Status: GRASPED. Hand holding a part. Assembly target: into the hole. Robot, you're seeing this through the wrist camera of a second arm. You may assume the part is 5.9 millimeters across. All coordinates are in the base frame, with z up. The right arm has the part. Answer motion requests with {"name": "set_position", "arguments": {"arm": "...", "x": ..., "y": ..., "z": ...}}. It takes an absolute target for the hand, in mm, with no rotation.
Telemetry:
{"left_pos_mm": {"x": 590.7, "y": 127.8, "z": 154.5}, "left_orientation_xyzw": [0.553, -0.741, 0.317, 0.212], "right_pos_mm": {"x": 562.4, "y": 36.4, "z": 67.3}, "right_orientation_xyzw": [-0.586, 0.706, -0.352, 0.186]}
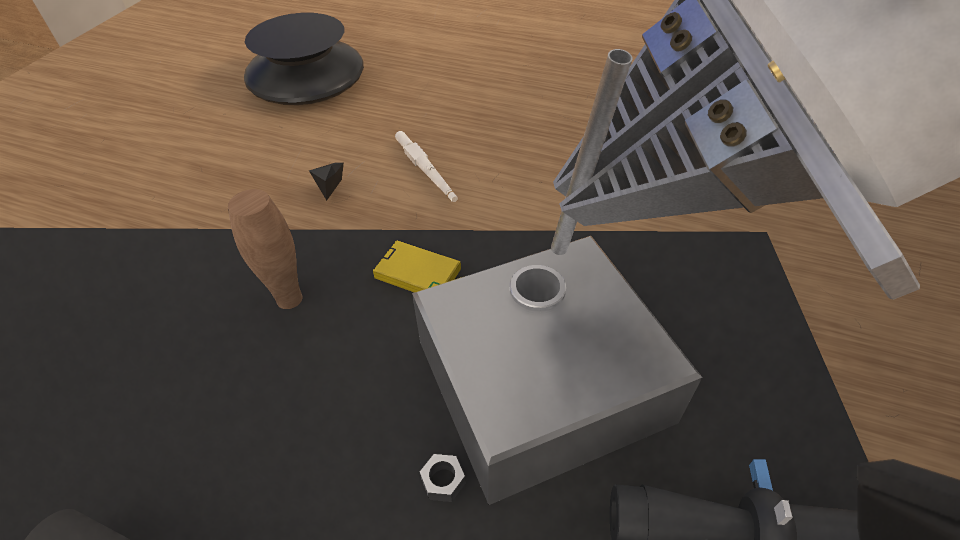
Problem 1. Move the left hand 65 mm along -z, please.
{"name": "set_position", "arguments": {"arm": "left", "x": 590.7, "y": 127.8, "z": 89.5}}
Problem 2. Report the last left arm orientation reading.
[0.553, -0.741, 0.317, 0.212]
